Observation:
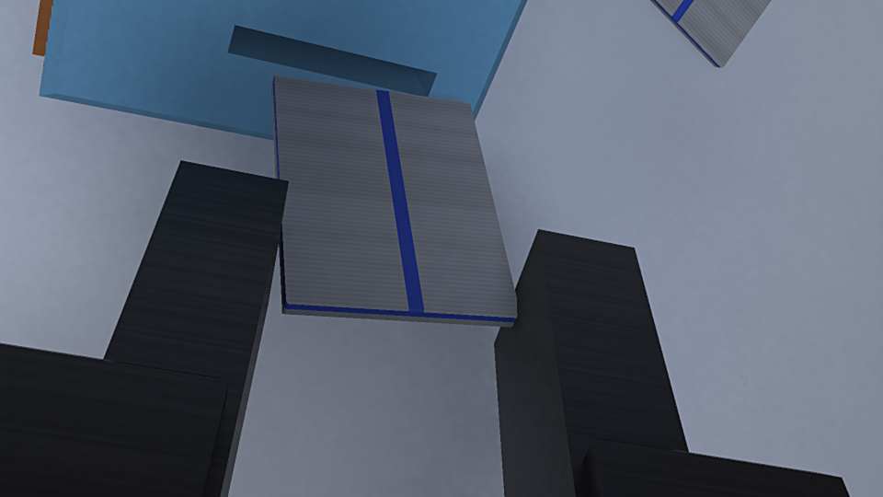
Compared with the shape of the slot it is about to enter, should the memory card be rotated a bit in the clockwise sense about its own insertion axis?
Yes
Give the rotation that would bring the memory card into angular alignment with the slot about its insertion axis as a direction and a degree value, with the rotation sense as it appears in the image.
clockwise 6 deg
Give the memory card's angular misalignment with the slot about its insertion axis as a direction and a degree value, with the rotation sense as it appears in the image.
anticlockwise 6 deg
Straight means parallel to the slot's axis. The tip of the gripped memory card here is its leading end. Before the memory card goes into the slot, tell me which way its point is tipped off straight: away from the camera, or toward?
Toward
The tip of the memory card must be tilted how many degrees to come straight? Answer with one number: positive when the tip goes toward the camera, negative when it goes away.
-11°
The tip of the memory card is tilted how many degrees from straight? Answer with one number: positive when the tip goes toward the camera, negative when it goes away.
+11°
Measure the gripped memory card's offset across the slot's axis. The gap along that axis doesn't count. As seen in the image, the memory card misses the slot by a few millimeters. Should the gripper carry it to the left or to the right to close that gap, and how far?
To the left, 2.7 mm
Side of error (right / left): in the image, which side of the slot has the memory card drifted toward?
Right
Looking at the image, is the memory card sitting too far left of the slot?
No
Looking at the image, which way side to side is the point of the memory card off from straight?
Right
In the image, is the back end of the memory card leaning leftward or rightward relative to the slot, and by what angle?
Leftward, 10°
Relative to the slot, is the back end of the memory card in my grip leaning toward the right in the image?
No
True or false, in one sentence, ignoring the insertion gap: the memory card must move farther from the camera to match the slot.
False, it must not move farther from the camera.
